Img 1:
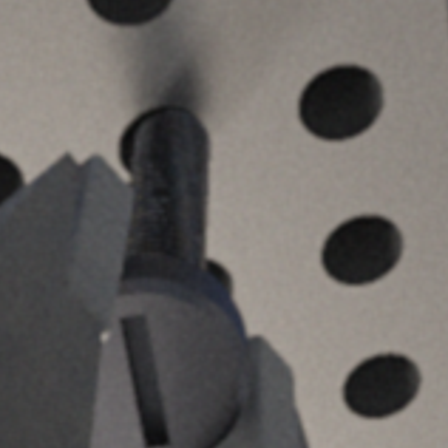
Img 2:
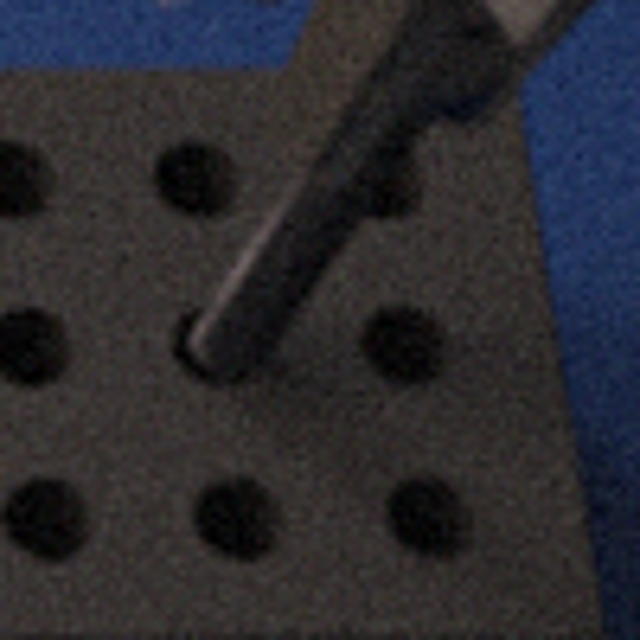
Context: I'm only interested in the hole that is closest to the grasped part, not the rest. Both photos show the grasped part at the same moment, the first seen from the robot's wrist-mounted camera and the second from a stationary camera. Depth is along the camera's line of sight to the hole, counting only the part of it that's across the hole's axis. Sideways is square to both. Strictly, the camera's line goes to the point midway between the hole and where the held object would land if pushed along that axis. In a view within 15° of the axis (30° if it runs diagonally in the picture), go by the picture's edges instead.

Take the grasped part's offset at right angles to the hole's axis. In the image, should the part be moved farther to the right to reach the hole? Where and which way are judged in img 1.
No

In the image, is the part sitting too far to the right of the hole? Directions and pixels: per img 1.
Yes

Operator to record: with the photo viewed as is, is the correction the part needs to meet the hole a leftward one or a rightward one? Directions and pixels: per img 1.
Leftward

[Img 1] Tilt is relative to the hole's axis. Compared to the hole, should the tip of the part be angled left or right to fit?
Left.

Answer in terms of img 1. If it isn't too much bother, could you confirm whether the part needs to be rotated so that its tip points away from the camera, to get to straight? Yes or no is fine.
No

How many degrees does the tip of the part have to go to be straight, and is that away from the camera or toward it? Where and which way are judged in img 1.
16°, toward the camera
